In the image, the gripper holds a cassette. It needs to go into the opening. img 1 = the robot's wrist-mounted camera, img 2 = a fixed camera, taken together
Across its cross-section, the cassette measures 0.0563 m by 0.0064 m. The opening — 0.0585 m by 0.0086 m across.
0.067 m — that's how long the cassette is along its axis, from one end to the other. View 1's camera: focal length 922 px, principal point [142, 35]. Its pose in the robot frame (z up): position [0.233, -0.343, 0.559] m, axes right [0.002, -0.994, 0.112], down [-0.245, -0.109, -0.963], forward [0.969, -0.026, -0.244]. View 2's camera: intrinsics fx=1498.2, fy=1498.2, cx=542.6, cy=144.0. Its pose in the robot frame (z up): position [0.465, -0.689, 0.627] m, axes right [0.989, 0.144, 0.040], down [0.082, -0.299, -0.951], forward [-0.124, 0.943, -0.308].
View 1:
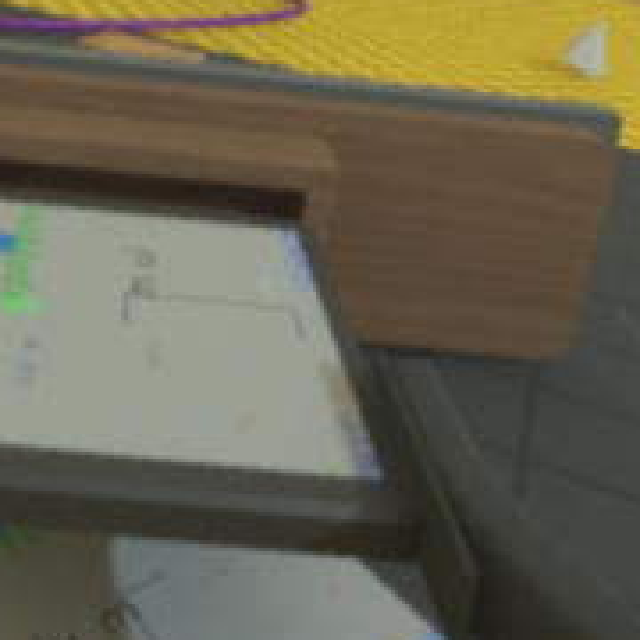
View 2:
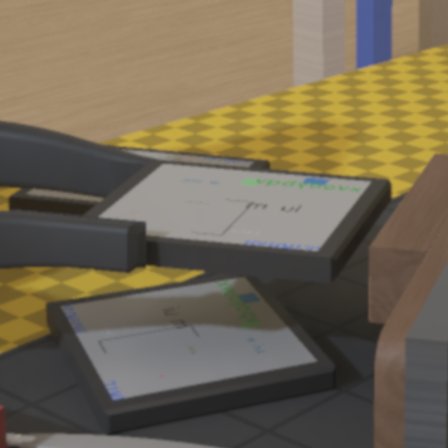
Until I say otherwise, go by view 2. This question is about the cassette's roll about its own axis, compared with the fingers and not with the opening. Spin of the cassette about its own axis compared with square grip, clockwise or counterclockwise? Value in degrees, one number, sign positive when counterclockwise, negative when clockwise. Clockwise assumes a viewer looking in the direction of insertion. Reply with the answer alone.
-6
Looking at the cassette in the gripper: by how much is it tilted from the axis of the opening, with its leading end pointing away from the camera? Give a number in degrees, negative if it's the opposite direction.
0
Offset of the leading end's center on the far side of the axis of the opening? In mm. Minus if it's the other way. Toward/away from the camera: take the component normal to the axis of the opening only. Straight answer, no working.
0.2
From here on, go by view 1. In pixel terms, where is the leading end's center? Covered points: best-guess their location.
[142, 220]
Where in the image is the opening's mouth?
[143, 195]
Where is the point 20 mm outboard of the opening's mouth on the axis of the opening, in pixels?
[143, 247]
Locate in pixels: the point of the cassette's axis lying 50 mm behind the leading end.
[142, 408]
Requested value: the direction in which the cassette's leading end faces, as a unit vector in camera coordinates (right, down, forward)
[0.00, -0.25, 0.97]
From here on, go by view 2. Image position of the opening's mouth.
[403, 230]
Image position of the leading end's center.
[365, 228]
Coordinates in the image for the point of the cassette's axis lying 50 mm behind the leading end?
[173, 210]
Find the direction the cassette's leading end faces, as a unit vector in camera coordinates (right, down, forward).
[0.99, 0.08, -0.12]
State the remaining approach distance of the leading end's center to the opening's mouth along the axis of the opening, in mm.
9.7 mm
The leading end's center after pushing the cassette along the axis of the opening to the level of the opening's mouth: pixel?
[403, 231]
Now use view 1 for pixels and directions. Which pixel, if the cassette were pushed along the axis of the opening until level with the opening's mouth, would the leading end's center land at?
[142, 196]
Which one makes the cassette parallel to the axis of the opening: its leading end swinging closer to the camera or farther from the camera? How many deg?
0°
